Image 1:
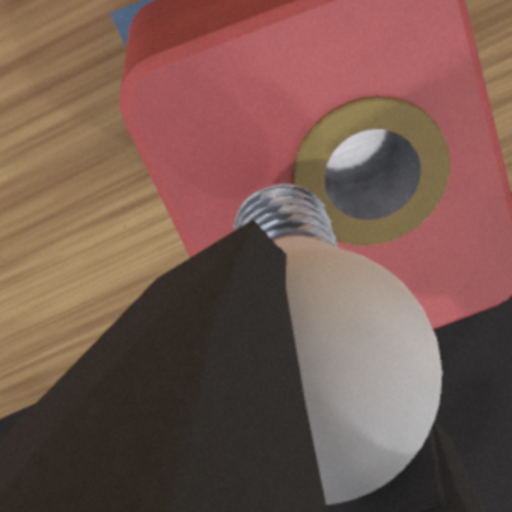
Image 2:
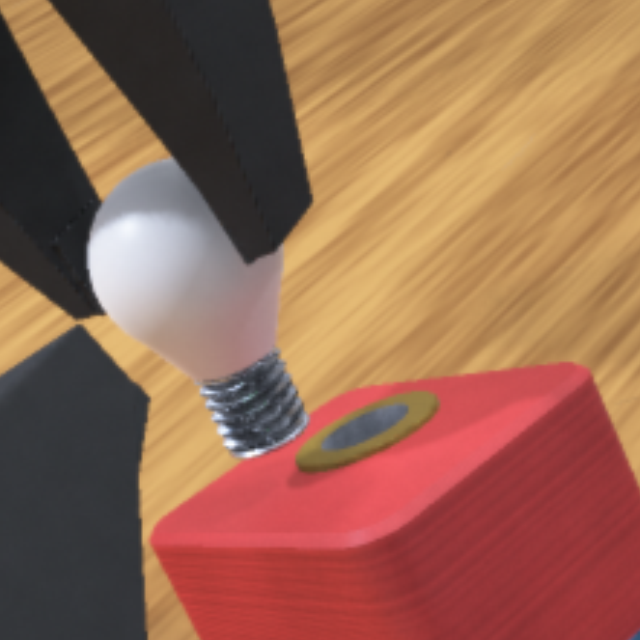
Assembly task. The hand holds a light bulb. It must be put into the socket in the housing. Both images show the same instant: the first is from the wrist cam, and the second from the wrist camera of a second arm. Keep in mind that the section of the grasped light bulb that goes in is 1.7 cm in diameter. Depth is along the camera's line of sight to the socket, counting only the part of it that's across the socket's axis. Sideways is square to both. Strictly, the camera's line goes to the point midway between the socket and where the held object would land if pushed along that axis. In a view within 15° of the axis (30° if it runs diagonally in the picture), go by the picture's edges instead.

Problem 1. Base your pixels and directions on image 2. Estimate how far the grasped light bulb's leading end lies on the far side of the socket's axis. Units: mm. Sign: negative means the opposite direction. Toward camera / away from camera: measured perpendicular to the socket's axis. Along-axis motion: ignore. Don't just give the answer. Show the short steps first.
Image 2: leading end at [269, 437], socket at [364, 427]
Image 1: leading end at [280, 221], socket at [373, 175]
Let g be the gap along the axis, d the offset away from image 2's camera, and s the offset to the right in image 2
s ≈ -17.0 mm
In image 2 it looks 5.8 mm out along the axis: 0.96 g + 0.27 d + 0.01 s = 5.8
In image 1 it looks -1.1 mm out along the axis: 0.46 g - 0.64 d + 0.62 s = -1.1
Solving: g = 8.6 mm, d = -8.6 mm
=> -8.6
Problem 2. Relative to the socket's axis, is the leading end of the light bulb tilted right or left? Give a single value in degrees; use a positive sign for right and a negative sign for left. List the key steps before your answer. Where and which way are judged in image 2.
Leading end at [269, 437]
50 mm back along its center line: [157, 193]
If it were straight, that would be at [150, 192]
The difference has a component of 7.2 px right
At about 5.67 px/mm, that's 7.2 / 5.67 = 1.3 mm
Its tail end leans asin(1.3 / 50) = 1° that way, so its leading end points left
=> -1
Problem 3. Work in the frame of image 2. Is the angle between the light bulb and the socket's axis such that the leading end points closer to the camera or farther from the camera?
Farther
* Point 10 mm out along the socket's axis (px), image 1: [386, 198]
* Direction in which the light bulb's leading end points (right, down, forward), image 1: [-0.15, -0.54, 0.83]
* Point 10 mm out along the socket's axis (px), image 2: [343, 381]
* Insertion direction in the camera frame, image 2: [0.42, 0.87, 0.25]
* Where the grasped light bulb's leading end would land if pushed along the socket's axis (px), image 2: [289, 476]
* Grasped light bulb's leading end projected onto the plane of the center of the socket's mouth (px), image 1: [274, 200]
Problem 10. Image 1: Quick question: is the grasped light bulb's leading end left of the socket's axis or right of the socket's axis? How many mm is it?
18.8 mm left
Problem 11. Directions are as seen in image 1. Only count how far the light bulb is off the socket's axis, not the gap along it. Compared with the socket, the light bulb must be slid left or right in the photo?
Right
